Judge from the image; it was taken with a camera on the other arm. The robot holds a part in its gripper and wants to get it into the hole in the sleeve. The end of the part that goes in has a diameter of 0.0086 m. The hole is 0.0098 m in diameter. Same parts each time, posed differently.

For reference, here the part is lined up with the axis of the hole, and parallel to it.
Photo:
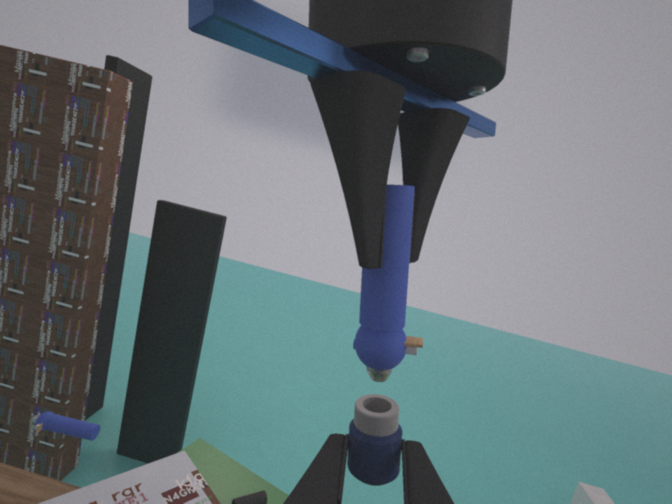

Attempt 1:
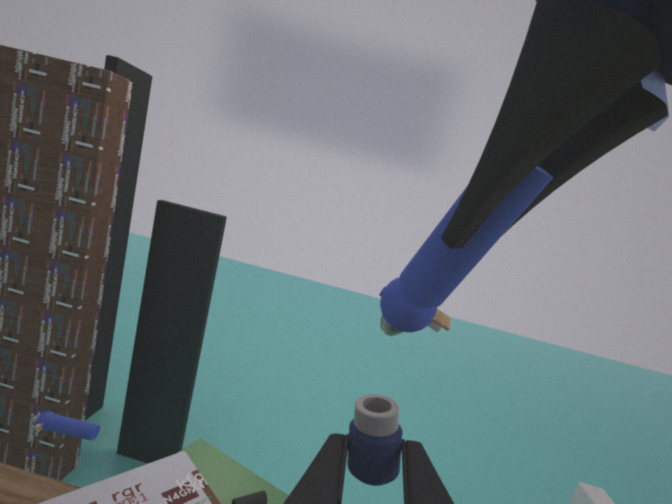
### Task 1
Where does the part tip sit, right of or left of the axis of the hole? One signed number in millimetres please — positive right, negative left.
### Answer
2
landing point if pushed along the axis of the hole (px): (382, 407)
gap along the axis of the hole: 27 mm

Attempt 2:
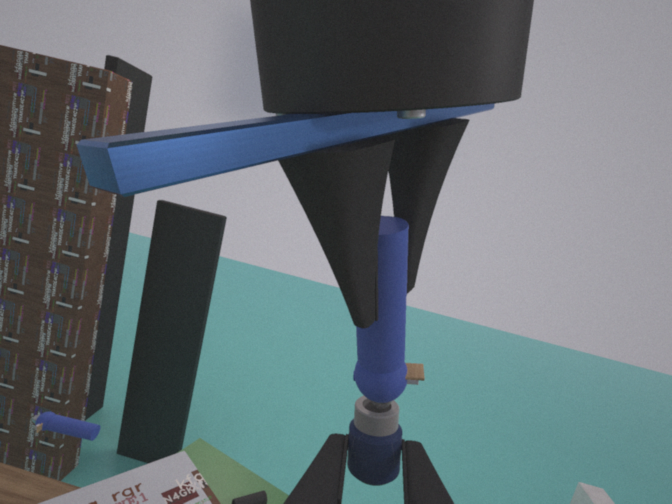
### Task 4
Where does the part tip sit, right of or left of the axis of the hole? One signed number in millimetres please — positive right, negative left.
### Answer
1
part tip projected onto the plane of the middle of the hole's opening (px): (381, 405)
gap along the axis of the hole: 1 mm

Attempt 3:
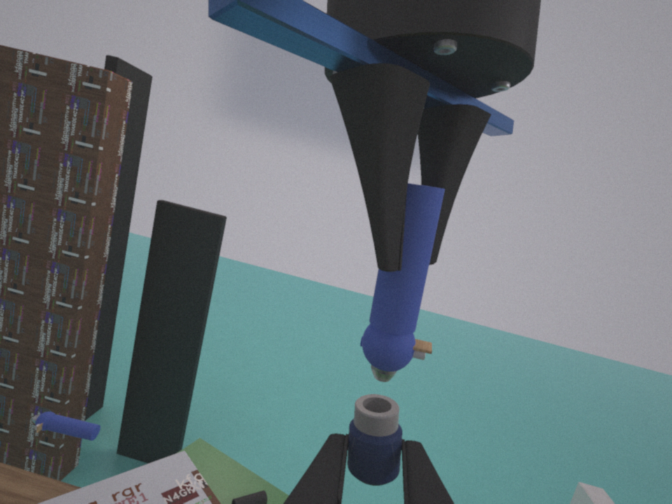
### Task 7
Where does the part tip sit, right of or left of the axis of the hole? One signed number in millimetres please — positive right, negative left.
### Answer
1
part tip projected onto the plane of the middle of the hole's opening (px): (380, 406)
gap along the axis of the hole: 10 mm

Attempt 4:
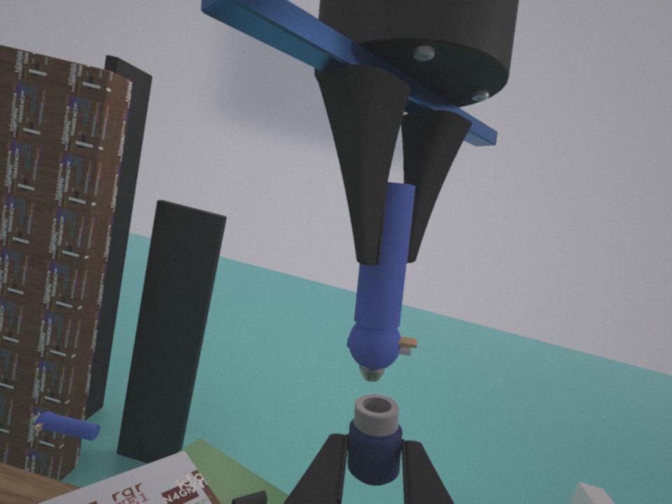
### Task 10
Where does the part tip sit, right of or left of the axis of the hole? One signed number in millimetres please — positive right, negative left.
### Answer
-2
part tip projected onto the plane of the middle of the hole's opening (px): (369, 406)
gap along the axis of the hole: 10 mm

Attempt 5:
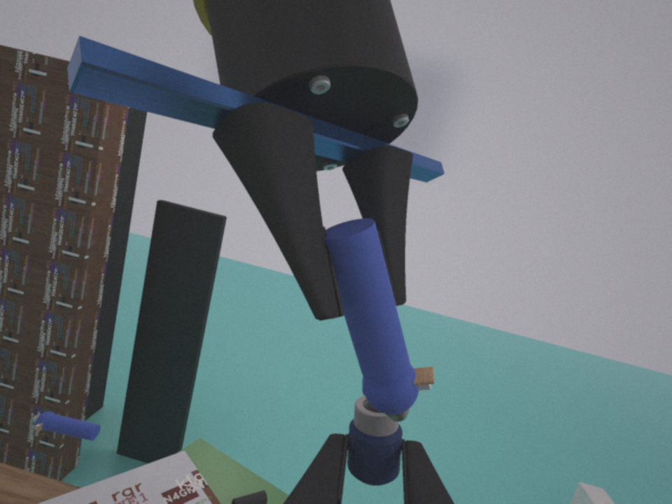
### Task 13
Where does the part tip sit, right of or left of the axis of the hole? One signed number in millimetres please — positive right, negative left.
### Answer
7
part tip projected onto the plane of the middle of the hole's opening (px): (398, 418)
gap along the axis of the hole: 1 mm

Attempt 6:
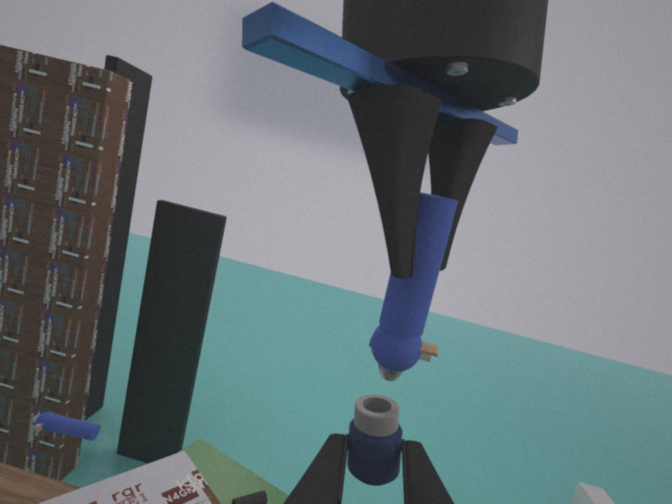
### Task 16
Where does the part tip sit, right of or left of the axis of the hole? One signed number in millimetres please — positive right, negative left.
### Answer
3
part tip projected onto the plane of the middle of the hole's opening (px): (387, 398)
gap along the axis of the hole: 8 mm

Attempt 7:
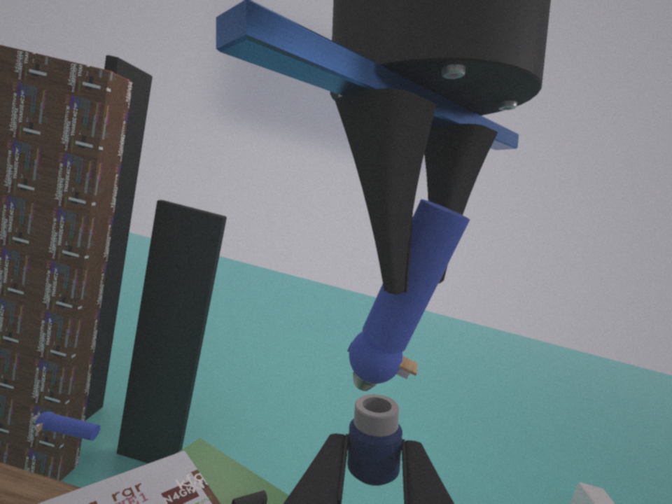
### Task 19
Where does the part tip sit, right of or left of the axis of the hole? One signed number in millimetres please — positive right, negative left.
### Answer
-6
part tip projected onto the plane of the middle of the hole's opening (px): (360, 405)
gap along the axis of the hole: 7 mm
